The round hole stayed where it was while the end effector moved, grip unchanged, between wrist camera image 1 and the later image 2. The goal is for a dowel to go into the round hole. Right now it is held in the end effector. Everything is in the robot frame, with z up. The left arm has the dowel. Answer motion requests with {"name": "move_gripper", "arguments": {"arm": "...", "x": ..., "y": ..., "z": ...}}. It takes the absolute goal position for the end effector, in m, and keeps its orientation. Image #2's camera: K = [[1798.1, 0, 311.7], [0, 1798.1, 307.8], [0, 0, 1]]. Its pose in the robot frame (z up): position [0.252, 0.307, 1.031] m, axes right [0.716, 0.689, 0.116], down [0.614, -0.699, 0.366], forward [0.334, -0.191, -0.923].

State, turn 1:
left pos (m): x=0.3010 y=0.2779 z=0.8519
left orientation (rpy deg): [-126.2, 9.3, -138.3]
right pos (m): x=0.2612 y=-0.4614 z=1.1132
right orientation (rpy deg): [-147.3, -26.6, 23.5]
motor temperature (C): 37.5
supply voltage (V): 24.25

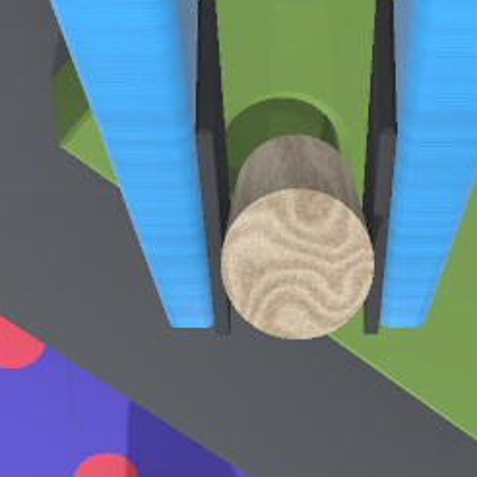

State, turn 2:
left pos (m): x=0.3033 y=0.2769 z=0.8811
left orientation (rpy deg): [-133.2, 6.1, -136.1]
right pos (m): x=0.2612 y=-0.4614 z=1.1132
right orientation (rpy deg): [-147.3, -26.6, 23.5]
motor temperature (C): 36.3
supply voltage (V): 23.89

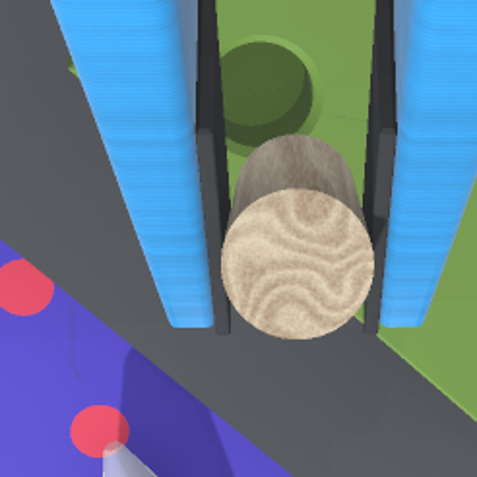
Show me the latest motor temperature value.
36.3 C
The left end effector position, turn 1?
x=0.3010 y=0.2779 z=0.8519
